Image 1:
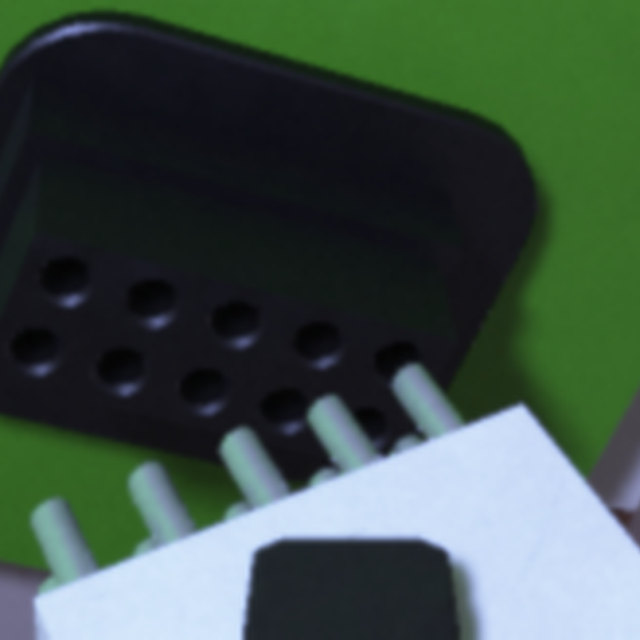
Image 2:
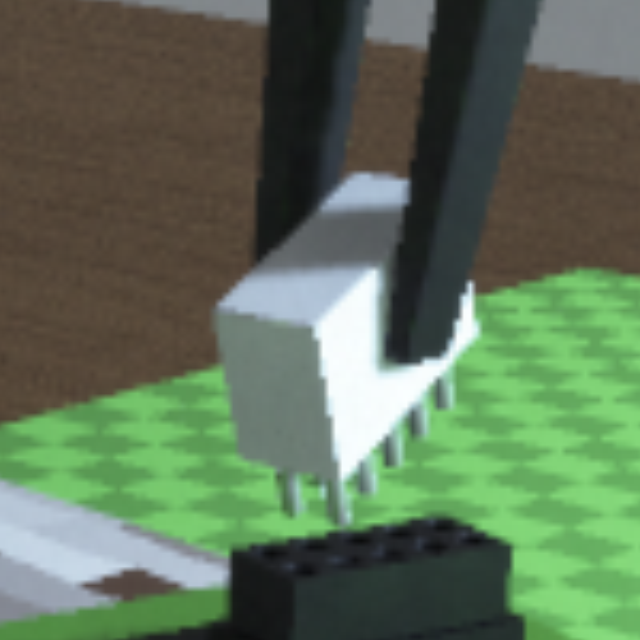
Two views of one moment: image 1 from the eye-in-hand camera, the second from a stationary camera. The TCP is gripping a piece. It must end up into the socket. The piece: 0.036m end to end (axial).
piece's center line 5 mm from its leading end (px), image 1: (264, 524)
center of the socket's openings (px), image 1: (219, 357)
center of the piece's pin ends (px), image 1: (239, 481)
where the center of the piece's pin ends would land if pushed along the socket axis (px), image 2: (365, 546)
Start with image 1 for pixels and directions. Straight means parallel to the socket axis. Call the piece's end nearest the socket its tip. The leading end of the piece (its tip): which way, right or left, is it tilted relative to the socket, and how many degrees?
Left, 21°
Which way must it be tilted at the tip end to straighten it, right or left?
right
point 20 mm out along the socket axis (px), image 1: (231, 535)
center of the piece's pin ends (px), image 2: (370, 456)
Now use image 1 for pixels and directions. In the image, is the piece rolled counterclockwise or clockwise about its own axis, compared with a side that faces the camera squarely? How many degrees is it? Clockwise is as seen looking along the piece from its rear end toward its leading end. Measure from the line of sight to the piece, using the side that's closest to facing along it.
clockwise, 20 degrees
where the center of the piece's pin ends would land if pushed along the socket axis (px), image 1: (230, 363)
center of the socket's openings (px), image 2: (372, 546)
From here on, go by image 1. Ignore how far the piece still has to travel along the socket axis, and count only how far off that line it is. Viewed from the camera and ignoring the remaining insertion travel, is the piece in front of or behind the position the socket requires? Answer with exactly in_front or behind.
behind
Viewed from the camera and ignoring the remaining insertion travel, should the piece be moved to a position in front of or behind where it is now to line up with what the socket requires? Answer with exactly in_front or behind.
in_front
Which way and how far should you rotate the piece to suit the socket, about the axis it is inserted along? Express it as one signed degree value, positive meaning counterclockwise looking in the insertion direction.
-23°
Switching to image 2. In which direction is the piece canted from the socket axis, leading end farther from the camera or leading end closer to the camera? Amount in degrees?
farther, 18 degrees
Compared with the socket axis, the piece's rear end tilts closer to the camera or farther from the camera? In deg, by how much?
closer, 18 degrees
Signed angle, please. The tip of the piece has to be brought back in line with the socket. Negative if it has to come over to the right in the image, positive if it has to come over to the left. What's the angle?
10°
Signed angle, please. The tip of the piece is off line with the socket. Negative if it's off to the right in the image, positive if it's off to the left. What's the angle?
-10°
